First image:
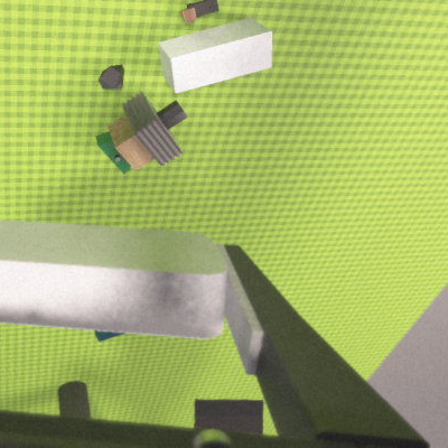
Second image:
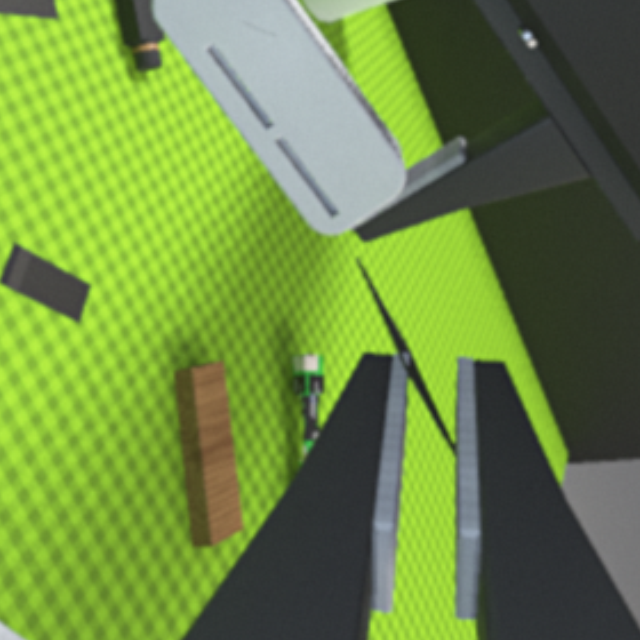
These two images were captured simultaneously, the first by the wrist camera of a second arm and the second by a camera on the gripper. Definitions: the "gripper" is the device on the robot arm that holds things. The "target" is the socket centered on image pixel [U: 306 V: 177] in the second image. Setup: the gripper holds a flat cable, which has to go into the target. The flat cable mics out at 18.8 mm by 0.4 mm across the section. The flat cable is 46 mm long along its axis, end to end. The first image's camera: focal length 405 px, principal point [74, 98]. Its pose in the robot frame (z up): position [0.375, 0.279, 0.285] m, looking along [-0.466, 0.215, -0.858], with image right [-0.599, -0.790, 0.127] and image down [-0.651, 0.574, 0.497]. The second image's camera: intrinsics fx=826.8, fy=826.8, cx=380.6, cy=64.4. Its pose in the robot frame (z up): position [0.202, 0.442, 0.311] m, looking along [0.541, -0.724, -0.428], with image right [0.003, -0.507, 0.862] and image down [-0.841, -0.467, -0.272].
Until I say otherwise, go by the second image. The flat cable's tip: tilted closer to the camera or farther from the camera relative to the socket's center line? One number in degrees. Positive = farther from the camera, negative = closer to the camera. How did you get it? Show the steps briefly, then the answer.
Tip at [381, 301]
30 mm back along its center line: [416, 377]
If it were straight, that would be at [389, 396]
The difference has a component of 18.6 px closer to the camera
At about 6.52 px/mm, that's 18.6 / 6.52 = 2.9 mm
Its rear end leans asin(2.9 / 30) = 6° that way, so its tip points farther from the camera
Answer: 6

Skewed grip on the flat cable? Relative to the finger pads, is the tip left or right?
left

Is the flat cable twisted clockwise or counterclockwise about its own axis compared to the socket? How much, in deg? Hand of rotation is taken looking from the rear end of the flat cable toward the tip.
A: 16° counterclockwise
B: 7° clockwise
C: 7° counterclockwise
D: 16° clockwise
B

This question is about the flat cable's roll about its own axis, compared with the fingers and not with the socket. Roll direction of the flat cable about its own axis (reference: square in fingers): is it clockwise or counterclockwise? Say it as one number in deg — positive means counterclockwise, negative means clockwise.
30

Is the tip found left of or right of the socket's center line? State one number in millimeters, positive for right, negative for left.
15.0

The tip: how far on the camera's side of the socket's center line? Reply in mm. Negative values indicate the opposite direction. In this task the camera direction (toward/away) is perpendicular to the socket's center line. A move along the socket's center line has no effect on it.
-14.0

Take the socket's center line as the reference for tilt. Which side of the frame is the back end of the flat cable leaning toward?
Right

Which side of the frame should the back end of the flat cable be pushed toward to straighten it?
Left
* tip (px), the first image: [229, 399]
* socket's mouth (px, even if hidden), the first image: [157, 293]
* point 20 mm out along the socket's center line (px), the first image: [153, 361]
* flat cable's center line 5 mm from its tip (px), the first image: [228, 419]
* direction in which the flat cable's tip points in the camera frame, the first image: [0.04, -1.00, 0.06]
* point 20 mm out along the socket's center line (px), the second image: [301, 210]
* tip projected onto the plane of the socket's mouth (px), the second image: [377, 244]
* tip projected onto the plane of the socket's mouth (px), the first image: [236, 307]

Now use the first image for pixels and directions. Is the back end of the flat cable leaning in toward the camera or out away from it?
toward

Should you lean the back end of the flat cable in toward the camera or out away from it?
away
